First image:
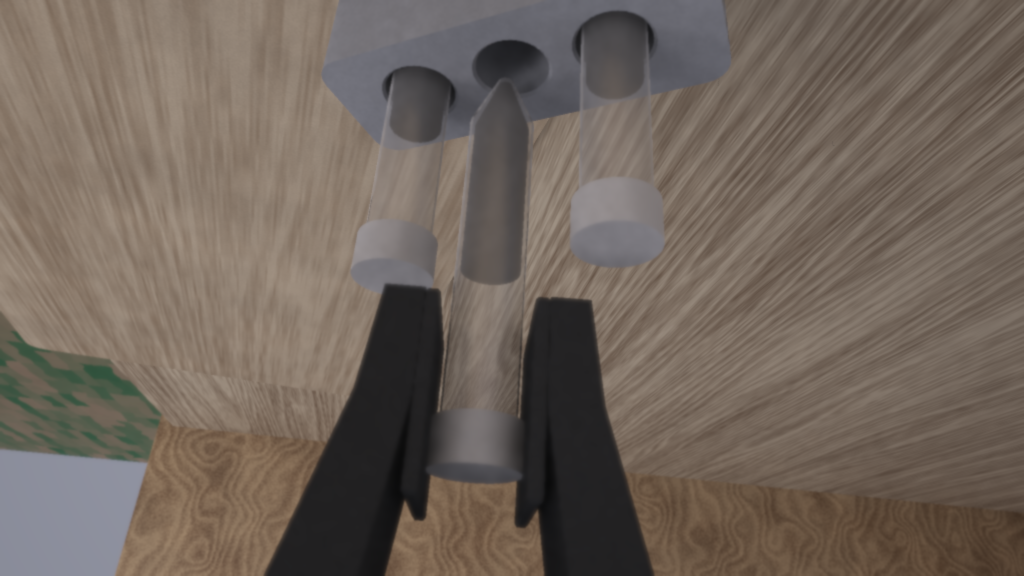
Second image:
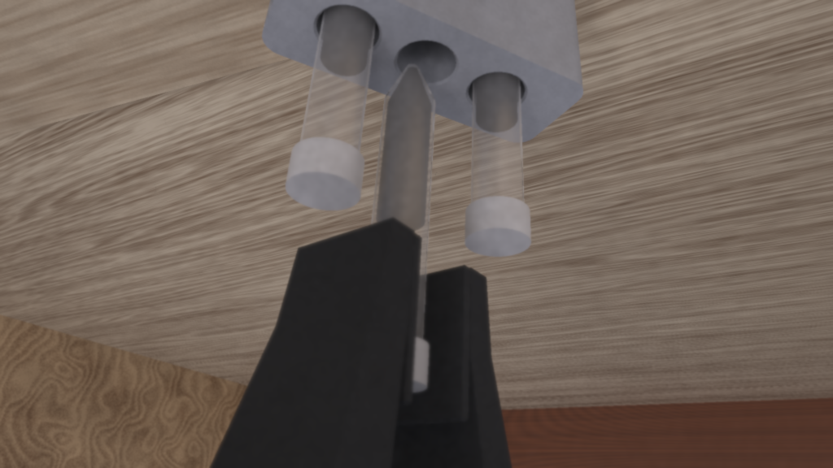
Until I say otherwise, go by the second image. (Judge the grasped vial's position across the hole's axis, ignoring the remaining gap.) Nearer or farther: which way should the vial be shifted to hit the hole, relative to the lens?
Nearer

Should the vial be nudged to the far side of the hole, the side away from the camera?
No

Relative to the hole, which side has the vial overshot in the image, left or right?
Left

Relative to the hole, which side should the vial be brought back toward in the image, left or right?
Right

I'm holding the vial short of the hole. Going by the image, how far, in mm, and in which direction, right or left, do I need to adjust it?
3.1 mm, right
